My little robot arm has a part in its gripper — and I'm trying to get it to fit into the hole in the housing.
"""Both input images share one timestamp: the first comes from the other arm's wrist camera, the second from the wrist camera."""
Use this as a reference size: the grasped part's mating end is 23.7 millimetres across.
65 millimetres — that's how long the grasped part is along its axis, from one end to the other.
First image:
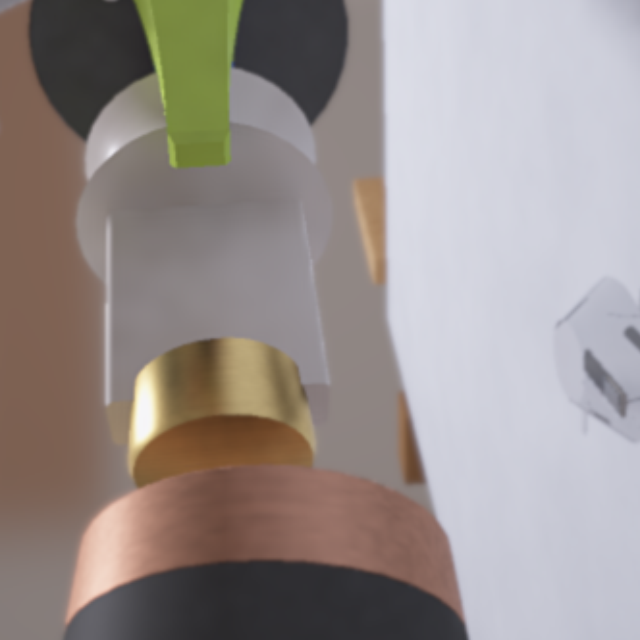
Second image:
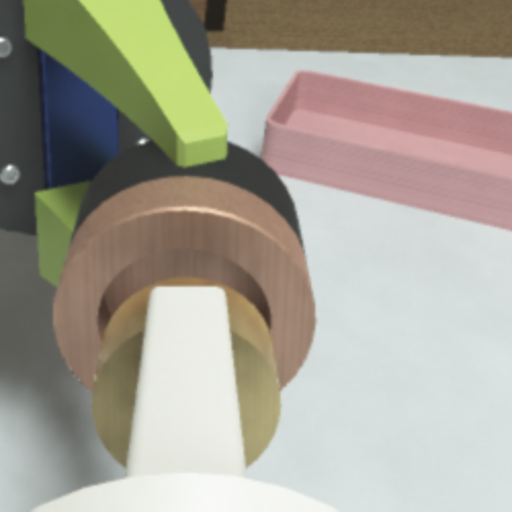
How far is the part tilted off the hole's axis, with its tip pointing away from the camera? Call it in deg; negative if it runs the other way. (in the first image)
-1
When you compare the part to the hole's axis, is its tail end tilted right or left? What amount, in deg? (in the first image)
Left, 6°
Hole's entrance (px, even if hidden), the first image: x=266, y=563
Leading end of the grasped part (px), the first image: x=224, y=469
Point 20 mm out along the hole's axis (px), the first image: x=266, y=411
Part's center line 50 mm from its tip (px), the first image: x=206, y=216
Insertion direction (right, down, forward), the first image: [0.00, 0.62, -0.78]
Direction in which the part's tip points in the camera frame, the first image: [0.11, 0.61, -0.79]
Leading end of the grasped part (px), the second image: x=187, y=351
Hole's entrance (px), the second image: x=184, y=323
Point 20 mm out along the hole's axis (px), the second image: x=180, y=427
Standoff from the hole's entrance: 12.0 mm
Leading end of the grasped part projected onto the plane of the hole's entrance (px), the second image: x=188, y=295
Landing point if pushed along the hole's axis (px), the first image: x=219, y=566
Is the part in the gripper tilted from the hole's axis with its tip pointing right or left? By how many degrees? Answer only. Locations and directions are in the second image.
Left, 1°
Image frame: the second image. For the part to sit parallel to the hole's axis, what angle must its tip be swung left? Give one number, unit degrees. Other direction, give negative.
-1
